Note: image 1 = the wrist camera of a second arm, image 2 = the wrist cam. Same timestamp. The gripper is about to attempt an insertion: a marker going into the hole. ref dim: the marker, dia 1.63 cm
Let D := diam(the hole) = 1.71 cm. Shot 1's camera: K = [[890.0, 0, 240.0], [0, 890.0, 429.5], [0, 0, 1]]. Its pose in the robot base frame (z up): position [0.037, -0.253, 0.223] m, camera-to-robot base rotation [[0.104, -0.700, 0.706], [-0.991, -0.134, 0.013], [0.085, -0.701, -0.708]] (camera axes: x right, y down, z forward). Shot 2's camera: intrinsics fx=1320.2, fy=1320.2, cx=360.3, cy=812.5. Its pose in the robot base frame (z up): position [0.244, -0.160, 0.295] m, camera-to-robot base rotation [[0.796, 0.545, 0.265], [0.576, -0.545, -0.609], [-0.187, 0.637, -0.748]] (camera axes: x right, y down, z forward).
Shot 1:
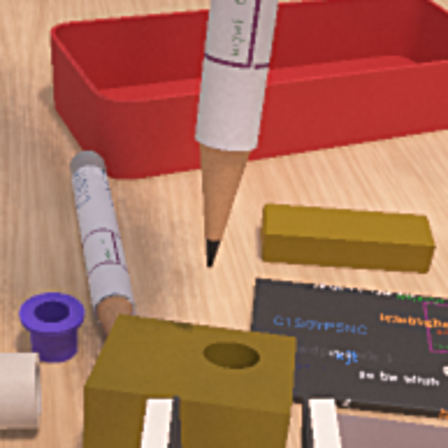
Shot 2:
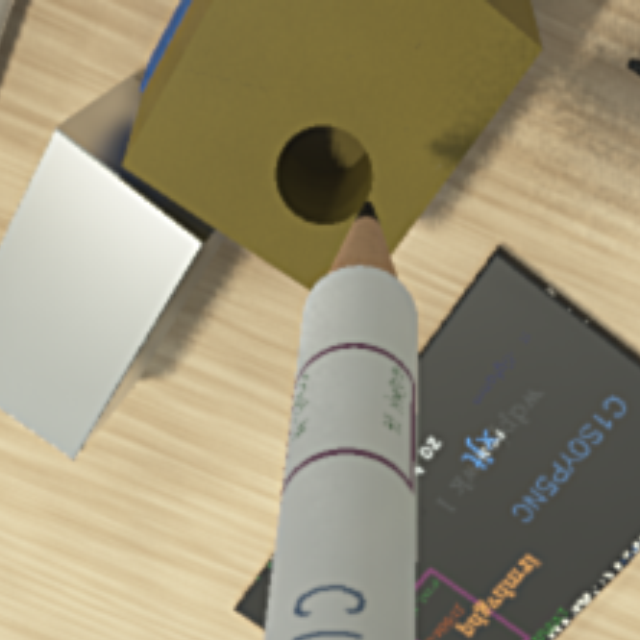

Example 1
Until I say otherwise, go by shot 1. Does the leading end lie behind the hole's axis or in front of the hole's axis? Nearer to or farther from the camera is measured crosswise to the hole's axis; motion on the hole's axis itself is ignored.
Behind
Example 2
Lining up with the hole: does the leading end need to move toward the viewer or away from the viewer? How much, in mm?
Toward, 3.3 mm
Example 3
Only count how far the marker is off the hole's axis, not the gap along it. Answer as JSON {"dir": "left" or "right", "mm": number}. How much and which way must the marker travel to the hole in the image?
{"dir": "right", "mm": 9.1}
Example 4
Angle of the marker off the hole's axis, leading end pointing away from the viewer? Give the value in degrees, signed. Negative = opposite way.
1
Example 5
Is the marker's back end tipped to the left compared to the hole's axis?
No
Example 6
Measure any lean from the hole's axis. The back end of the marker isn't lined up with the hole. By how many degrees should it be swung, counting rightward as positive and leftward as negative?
-2°
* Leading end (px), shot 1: [209, 266]
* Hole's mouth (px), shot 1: [231, 355]
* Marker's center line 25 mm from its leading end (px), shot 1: [220, 180]
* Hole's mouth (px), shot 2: [324, 176]
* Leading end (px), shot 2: [368, 206]
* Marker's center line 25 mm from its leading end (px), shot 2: [362, 284]
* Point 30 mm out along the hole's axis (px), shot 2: [320, 255]
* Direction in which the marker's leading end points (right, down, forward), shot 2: [0.03, -0.76, 0.65]
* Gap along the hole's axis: 25.6 mm
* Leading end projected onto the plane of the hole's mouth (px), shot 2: [367, 141]
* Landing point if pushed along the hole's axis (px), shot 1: [202, 346]
